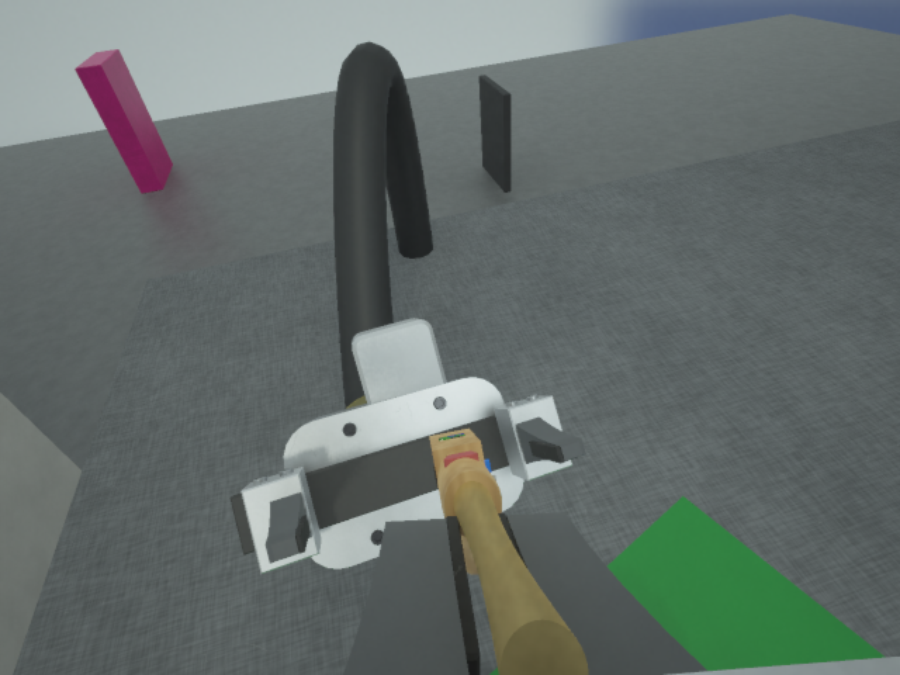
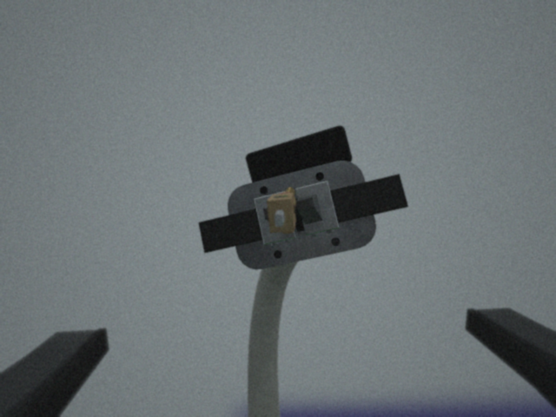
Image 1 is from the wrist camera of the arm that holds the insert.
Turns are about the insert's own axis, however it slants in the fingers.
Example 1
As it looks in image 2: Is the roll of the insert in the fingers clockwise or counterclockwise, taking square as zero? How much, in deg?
9 degrees clockwise
